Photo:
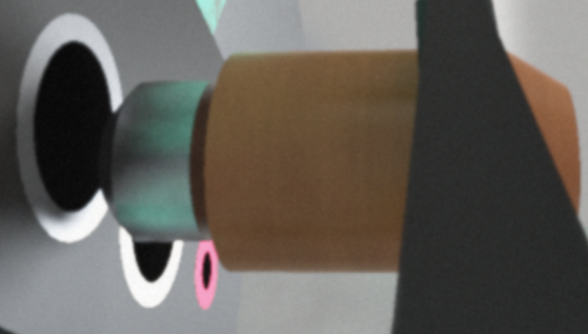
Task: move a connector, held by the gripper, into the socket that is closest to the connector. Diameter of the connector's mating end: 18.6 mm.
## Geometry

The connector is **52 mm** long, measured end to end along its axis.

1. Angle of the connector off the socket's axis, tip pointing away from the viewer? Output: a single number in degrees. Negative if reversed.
1
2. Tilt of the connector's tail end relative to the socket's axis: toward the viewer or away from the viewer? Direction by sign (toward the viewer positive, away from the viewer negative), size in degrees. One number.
1
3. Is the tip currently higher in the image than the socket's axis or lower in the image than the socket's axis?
Lower
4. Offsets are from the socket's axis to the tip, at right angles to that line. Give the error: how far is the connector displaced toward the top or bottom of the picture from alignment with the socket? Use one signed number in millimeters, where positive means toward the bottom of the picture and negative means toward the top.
+4.2 mm
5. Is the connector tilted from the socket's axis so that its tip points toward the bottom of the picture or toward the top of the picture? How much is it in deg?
Up, 2 deg
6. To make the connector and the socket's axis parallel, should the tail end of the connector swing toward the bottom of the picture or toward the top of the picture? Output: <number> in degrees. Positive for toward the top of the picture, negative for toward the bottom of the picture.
2
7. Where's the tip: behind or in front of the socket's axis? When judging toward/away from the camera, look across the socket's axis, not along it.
Behind
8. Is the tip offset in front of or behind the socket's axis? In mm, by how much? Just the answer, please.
Behind, 5.2 mm
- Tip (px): (123, 160)
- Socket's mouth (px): (77, 125)
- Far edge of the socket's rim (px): (113, 125)
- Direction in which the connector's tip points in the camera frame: [-1.00, 0.02, 0.08]
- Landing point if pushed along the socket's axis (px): (97, 161)
